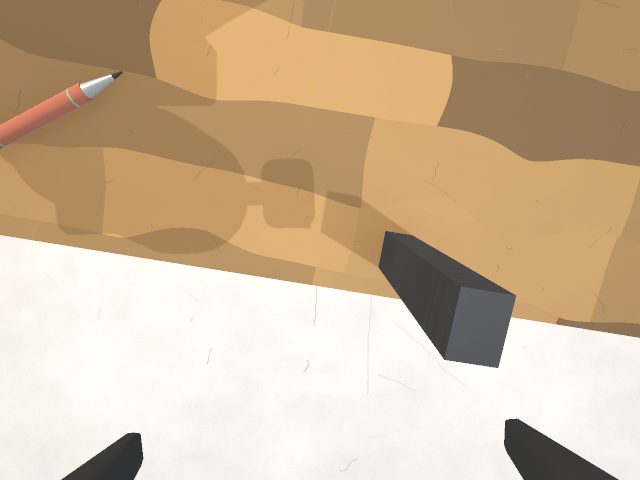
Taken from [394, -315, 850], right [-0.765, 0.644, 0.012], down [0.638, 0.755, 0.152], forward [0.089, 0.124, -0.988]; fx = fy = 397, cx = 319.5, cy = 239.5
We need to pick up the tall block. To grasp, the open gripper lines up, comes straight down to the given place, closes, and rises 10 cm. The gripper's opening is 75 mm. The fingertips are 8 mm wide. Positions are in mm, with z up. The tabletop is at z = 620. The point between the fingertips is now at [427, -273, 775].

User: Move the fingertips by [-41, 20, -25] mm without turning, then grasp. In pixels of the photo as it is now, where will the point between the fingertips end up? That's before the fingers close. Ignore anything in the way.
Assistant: [487, 338]

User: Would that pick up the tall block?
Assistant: No.

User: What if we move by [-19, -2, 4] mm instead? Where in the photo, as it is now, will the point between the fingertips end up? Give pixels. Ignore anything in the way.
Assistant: [393, 384]

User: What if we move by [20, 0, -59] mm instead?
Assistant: [277, 366]
